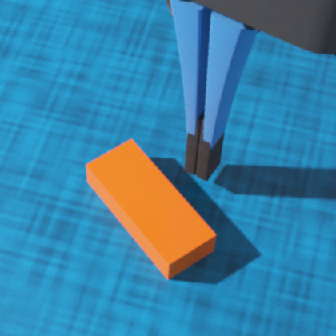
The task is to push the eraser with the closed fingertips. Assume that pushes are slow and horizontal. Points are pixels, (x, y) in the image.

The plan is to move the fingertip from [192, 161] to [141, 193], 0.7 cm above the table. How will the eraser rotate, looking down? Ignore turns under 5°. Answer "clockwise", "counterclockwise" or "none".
counterclockwise
